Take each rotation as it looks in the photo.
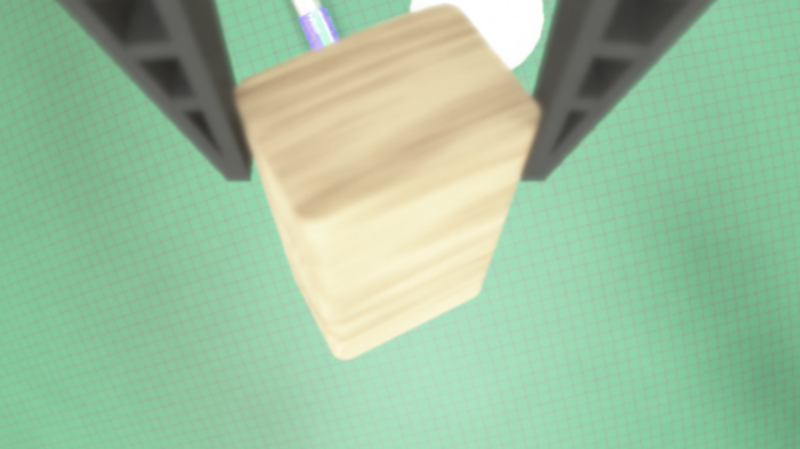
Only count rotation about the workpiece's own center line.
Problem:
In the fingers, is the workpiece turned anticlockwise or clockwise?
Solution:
anticlockwise

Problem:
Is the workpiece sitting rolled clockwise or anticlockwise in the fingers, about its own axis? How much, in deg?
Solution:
27° anticlockwise
